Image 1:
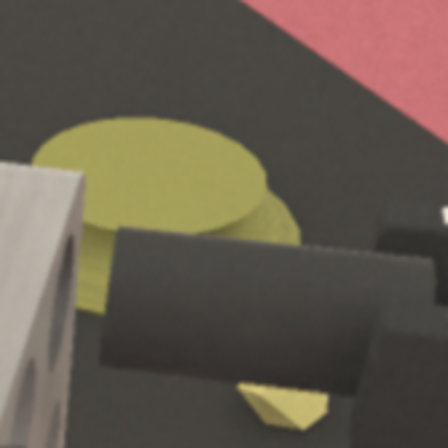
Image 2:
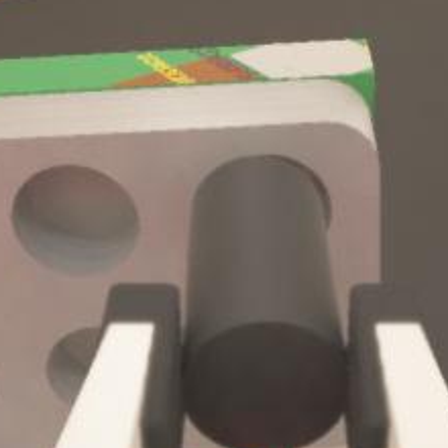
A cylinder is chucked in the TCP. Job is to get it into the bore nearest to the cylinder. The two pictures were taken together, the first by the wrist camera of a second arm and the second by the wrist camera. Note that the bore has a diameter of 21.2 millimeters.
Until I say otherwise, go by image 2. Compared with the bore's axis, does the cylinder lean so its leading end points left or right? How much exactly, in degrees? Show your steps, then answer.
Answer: Leading end at [256, 216]
30 mm back along its center line: [262, 326]
If it were straight, that would be at [254, 327]
The difference has a component of 8.0 px right
At about 7.57 px/mm, that's 8.0 / 7.57 = 1.1 mm
Its tail end leans asin(1.1 / 30) = 2° that way, so its leading end points left
Answer: 2 degrees left
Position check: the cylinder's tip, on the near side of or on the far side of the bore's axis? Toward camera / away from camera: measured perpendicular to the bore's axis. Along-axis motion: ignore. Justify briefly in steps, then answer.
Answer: Image 2: leading end at [256, 216], bore at [267, 213]
Image 1: leading end at [109, 296], bore at [61, 304]
Let g be the gap along the axis, d the offset away from image 2's camera, and s the offset to the right in image 2
s ≈ -1.8 mm
In image 2 it looks 0.4 mm out along the axis: 0.49 g + 0.87 d + 0.01 s = 0.4
In image 1 it looks 6.8 mm out along the axis: 0.99 g + 0.05 d + 0.09 s = 6.8
Solving: g = 7.2 mm, d = -3.6 mm
Answer: near side
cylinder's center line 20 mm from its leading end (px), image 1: [248, 312]
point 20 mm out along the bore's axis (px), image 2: [267, 279]
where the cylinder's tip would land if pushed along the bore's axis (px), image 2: [256, 194]
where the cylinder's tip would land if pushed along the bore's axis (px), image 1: [61, 290]
